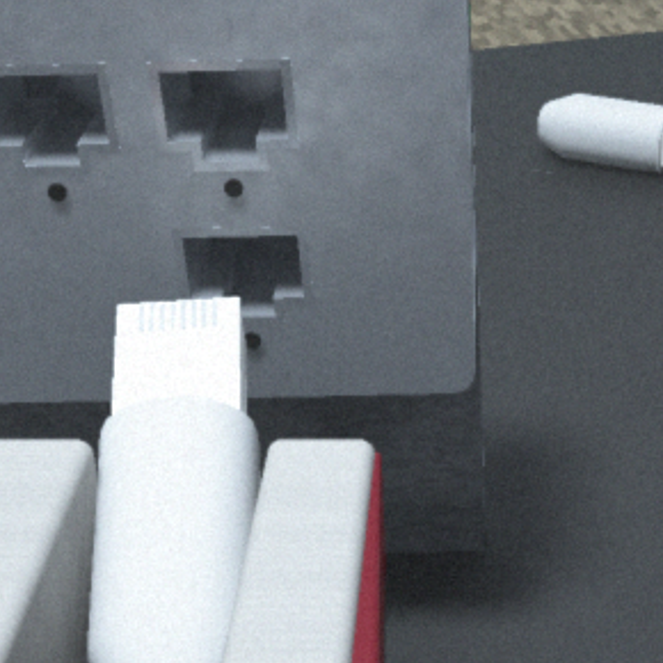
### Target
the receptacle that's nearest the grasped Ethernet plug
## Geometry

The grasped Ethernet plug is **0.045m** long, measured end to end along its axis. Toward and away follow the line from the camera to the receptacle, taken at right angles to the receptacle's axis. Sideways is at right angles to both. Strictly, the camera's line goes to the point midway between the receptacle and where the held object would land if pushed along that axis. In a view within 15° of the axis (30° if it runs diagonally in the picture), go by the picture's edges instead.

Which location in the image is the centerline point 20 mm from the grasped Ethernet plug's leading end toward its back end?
(180, 482)
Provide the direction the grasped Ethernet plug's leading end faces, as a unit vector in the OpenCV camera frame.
[-0.11, -0.79, 0.60]
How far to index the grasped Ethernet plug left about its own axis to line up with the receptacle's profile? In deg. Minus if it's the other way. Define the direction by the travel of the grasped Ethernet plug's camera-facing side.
1
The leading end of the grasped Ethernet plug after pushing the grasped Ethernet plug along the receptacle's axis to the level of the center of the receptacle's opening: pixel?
(205, 261)
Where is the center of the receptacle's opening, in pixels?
(243, 267)
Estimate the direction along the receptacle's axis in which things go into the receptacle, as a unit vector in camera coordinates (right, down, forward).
[0.00, -0.55, 0.84]
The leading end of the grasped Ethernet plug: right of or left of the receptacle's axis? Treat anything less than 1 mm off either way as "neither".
left
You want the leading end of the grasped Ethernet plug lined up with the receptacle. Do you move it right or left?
right
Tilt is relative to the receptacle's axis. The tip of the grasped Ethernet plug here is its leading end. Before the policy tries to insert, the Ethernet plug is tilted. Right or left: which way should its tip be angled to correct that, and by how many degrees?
Right, 13 degrees
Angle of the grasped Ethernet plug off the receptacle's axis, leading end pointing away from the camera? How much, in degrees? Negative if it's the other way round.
-16
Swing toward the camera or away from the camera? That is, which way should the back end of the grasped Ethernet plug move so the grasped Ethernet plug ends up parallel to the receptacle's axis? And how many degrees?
16° toward
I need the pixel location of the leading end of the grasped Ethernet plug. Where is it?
(183, 322)
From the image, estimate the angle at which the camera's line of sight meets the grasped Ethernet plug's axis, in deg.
46
